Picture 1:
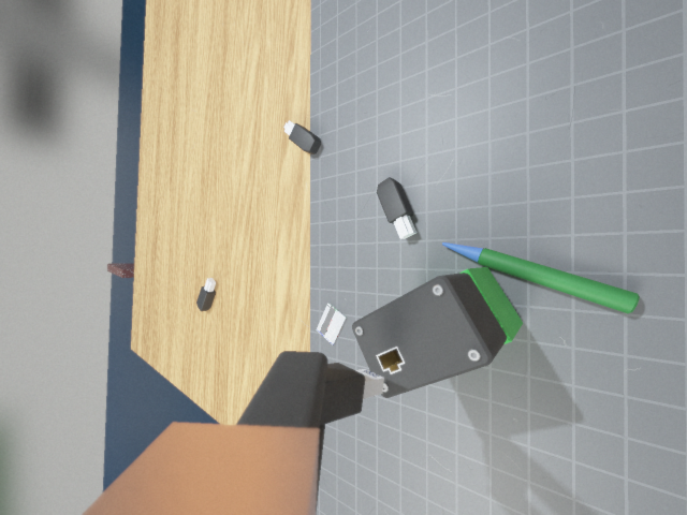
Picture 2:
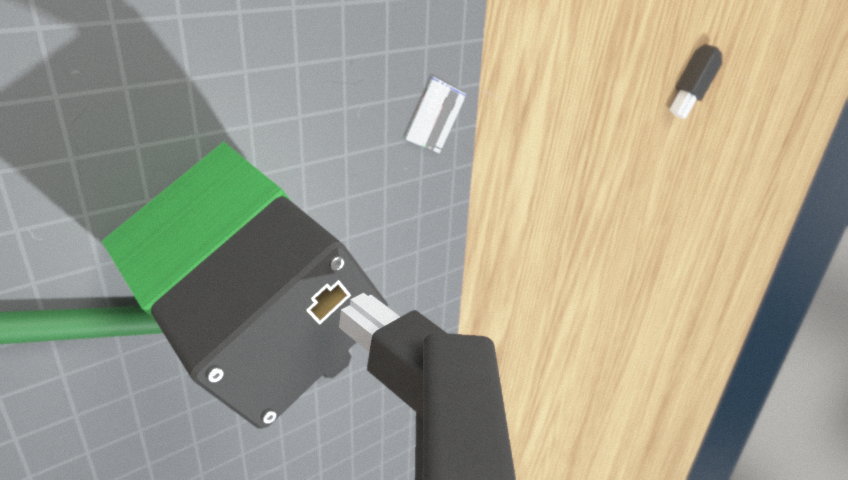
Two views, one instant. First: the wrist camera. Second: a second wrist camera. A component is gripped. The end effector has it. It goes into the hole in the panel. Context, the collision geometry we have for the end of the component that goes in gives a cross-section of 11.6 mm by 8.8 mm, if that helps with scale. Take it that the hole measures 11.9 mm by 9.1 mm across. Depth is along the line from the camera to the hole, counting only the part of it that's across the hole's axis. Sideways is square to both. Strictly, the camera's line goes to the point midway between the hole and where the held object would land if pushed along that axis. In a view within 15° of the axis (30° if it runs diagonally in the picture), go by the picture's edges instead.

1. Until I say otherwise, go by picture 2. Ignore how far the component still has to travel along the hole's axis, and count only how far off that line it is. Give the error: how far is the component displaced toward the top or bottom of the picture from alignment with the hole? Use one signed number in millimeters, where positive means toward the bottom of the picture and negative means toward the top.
-3.5 mm

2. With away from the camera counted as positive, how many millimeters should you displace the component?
4.3 mm

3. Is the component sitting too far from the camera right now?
No

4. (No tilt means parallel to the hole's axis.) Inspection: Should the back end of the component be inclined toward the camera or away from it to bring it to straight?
The back end should be inclined 12° toward the camera.

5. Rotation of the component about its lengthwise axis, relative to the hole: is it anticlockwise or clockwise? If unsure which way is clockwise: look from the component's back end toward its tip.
Clockwise

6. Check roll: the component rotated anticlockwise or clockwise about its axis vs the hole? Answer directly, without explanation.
Clockwise

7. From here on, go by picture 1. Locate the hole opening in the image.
(390, 359)

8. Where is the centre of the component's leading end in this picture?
(373, 380)

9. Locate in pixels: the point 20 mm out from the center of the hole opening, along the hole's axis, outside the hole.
(367, 372)

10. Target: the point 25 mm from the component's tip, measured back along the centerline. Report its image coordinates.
(329, 390)

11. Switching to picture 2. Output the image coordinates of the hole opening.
(328, 302)

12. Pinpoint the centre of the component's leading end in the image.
(354, 310)

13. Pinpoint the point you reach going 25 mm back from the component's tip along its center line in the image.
(416, 359)

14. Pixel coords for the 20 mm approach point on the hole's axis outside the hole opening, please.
(363, 336)

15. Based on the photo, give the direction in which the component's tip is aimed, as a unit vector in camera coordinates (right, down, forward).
[-0.72, -0.47, 0.50]

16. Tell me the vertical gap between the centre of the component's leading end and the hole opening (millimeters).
14.4 mm

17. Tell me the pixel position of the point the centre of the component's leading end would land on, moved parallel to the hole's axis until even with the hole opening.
(329, 287)

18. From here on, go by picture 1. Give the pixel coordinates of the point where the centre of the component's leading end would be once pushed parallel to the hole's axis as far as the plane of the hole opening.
(389, 370)

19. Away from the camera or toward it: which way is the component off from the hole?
away

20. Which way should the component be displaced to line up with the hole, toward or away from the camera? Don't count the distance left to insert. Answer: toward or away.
toward

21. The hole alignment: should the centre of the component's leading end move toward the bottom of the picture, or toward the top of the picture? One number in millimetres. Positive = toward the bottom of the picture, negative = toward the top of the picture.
-4.1
